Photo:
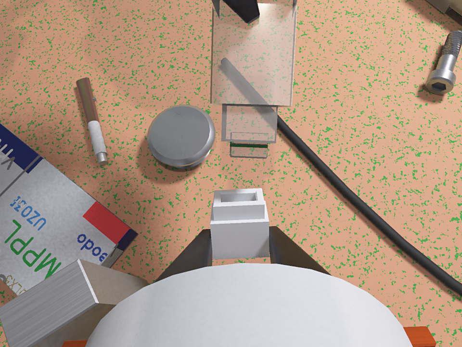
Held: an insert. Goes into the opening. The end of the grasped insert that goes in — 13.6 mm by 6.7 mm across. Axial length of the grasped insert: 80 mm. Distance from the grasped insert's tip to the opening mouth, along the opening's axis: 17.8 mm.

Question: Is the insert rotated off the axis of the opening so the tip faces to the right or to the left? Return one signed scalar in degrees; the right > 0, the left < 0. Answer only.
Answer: -4
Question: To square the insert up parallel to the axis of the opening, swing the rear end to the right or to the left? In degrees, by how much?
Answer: 4° left
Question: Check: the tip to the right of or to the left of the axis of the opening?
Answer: right
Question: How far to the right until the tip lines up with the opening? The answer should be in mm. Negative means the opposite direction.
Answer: -4.6
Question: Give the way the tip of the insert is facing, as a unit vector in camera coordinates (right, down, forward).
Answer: [-0.03, 0.99, 0.14]
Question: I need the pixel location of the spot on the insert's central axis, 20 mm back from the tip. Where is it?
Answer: (250, 102)
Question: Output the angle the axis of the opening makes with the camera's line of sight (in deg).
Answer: 61
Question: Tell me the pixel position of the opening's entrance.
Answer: (238, 196)
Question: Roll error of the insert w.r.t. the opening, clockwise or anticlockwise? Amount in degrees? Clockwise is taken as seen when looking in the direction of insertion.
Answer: 5° clockwise
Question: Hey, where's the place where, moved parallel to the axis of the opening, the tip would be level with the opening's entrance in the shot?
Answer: (249, 198)
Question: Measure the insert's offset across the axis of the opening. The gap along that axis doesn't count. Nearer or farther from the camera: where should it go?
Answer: farther
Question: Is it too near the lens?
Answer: Yes
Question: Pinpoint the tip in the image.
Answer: (248, 157)
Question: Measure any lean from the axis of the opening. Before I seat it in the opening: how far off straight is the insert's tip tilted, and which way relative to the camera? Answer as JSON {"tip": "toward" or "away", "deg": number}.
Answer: {"tip": "toward", "deg": 17}
